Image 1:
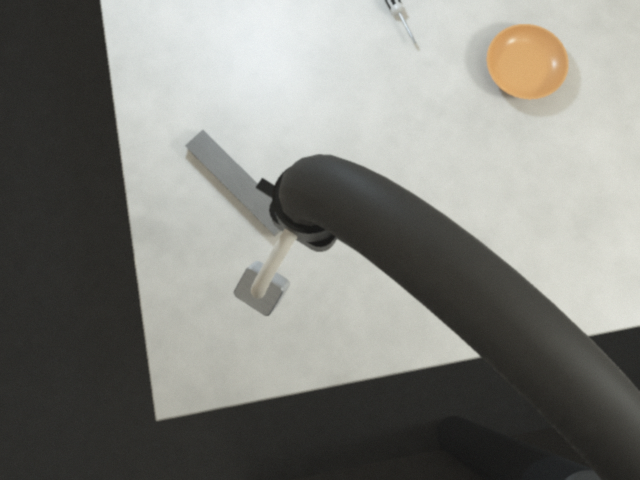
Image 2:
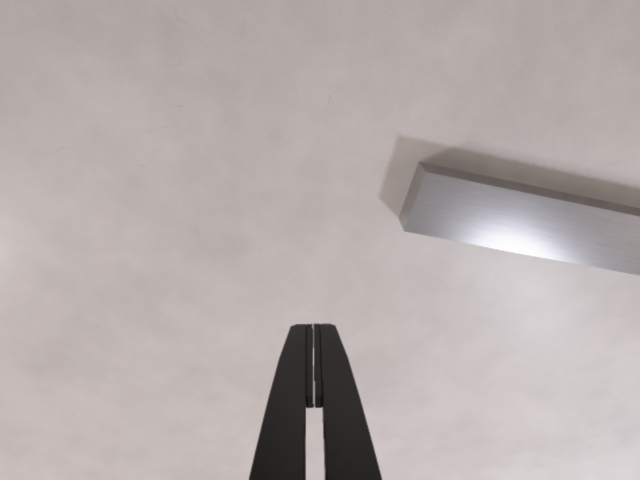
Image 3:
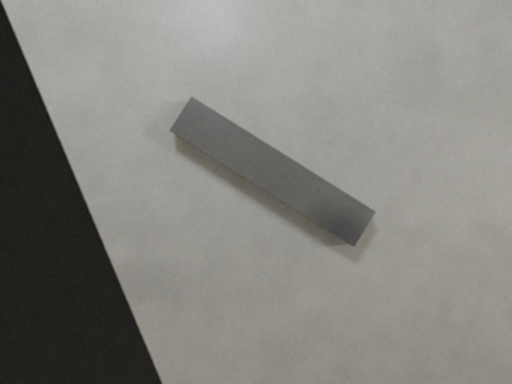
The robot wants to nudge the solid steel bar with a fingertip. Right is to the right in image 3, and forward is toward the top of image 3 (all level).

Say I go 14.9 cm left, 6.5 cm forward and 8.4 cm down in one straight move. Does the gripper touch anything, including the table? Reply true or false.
false
